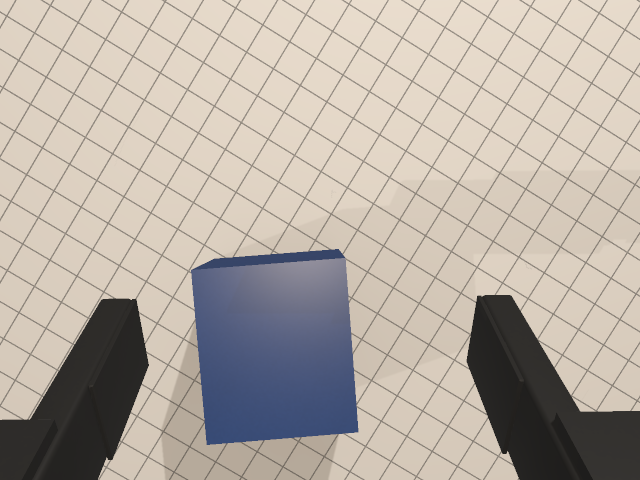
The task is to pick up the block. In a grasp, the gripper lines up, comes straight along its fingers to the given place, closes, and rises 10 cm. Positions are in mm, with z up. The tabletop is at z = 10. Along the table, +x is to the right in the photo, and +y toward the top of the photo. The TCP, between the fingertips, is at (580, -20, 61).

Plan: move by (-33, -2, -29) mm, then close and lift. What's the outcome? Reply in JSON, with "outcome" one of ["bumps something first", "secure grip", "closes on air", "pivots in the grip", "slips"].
{"outcome": "bumps something first"}
